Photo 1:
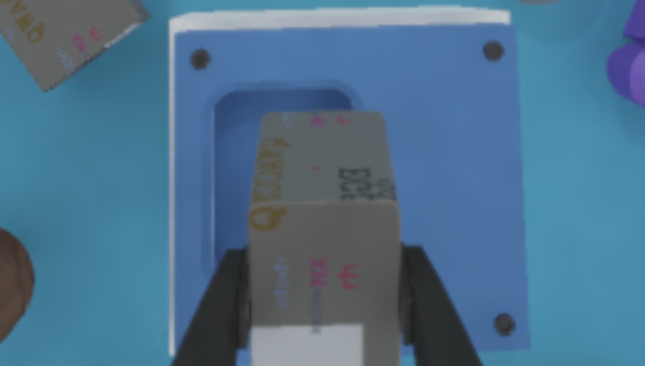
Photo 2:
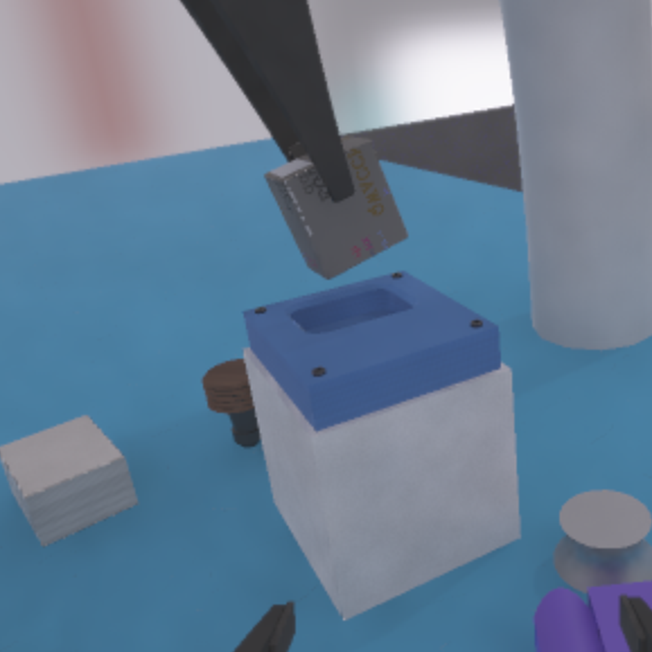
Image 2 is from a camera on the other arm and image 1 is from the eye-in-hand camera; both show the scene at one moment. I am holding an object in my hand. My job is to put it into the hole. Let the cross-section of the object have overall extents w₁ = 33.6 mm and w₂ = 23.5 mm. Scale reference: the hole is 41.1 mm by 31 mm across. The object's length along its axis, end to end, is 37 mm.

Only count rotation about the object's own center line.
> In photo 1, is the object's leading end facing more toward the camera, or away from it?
Away
